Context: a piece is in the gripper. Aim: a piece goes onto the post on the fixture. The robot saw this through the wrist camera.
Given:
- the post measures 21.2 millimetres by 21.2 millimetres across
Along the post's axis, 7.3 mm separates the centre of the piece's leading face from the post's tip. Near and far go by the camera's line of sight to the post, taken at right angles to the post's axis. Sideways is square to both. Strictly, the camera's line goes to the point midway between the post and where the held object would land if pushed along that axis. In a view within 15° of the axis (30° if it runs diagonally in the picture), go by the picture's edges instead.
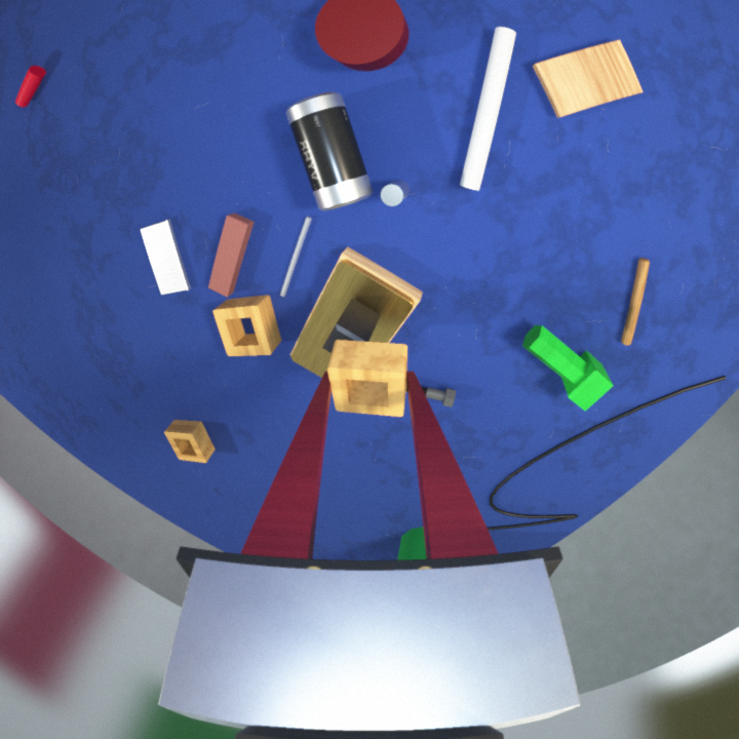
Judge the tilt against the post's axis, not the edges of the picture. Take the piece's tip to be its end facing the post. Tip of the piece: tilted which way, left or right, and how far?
10° to the left
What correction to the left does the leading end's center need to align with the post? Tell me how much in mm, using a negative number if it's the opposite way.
19.3
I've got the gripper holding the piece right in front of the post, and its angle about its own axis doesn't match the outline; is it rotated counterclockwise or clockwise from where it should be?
It's rotated 28° counterclockwise from where it should be.
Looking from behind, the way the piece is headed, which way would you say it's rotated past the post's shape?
Counterclockwise.
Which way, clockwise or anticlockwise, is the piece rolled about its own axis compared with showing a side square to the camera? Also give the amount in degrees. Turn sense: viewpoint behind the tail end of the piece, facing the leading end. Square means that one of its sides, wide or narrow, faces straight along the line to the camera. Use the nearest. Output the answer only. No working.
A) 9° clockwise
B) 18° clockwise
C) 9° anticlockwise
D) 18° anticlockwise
C
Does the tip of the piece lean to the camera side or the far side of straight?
It leans to the camera side, by 8°.
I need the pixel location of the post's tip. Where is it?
[343, 347]
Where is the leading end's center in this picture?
[372, 365]
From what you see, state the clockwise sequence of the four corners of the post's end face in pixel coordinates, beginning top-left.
[336, 329], [362, 345], [350, 364], [325, 349]
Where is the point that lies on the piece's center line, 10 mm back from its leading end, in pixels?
[369, 379]
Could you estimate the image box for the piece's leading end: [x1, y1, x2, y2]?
[334, 339, 407, 389]
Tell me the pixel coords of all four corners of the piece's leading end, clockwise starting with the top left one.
[334, 339], [407, 344], [406, 389], [342, 384]
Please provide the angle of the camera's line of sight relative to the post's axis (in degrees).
40
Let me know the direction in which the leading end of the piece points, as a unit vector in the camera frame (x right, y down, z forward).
[0.14, -0.76, 0.63]
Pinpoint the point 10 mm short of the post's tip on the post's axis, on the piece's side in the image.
[337, 357]
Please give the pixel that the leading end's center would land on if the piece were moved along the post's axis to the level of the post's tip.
[375, 357]
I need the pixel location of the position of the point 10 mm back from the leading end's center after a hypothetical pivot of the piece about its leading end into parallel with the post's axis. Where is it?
[367, 376]
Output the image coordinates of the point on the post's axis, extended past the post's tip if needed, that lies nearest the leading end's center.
[339, 354]
